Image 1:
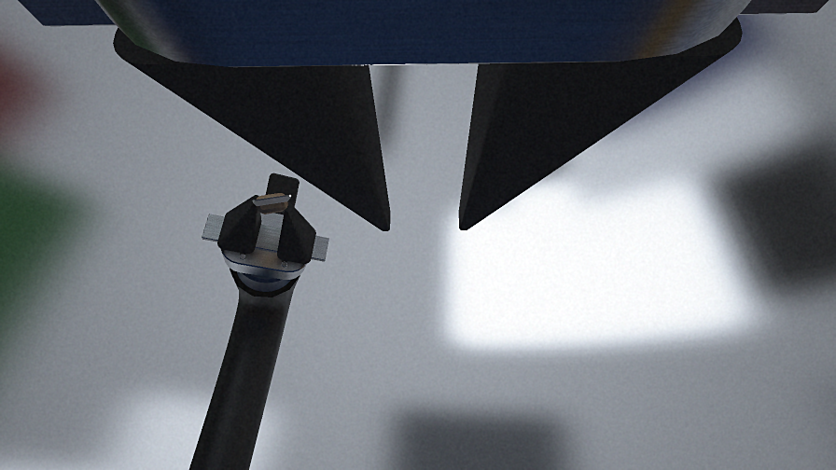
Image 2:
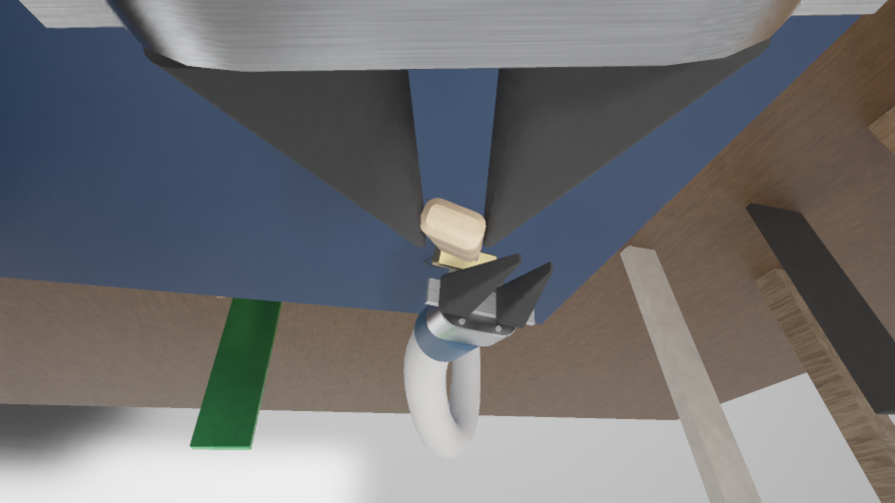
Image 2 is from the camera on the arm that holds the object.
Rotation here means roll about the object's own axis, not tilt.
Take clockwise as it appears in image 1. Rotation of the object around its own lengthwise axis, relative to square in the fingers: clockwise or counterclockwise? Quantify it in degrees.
counterclockwise, 23 degrees
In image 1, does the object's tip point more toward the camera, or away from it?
toward
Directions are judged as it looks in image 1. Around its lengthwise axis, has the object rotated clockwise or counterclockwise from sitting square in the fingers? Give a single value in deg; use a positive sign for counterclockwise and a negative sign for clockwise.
23
